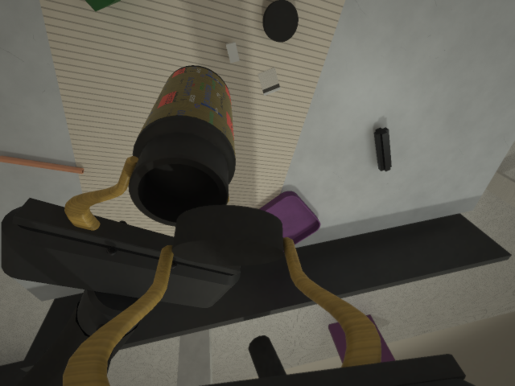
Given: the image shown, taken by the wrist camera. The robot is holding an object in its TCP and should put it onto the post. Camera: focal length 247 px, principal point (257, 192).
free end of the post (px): (180, 196)
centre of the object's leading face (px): (230, 225)
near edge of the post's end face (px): (179, 157)
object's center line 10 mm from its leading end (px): (229, 247)
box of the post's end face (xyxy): [130, 157, 226, 227]
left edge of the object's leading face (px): (177, 221)
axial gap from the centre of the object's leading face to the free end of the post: 9.1 mm
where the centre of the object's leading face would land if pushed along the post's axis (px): (230, 211)
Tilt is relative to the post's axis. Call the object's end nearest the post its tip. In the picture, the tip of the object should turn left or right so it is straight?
left
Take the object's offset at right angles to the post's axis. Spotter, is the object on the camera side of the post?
No
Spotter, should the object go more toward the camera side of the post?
Yes
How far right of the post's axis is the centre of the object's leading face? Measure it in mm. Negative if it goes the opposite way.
23.1
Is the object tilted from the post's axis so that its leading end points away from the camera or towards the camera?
towards
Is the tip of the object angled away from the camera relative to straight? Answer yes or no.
no
